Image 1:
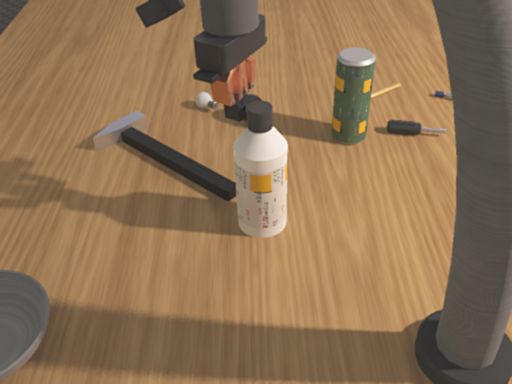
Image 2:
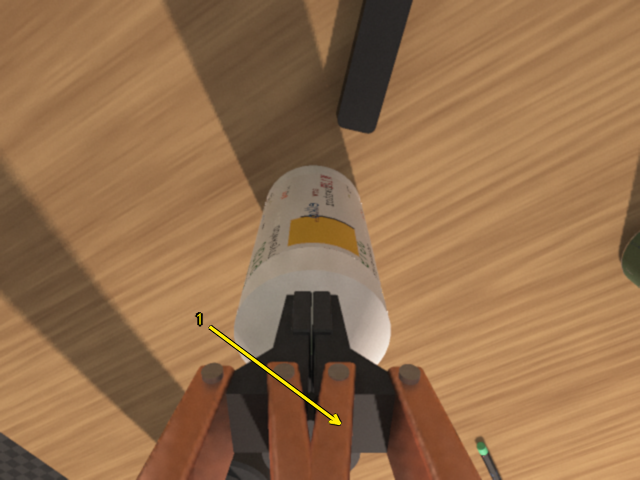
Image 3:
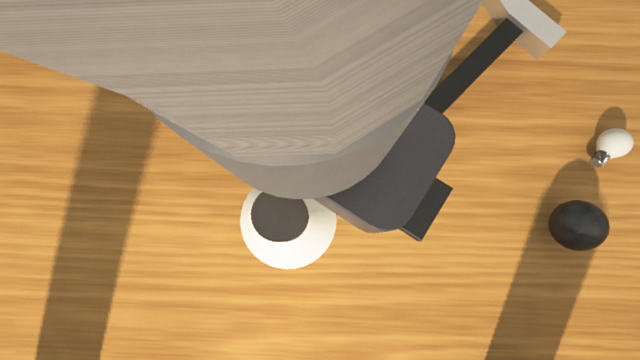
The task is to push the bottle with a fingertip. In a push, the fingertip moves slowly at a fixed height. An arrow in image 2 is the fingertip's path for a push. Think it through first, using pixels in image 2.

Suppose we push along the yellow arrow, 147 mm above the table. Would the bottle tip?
Center of mass: (313, 270)
Path: (210, 327) to (339, 423)
The push is 147 mm up, and the edge of the base is 30 mm past the center of mass.
Tipping takes table friction over about 0.2, and most tables have more.
Answer: Yes
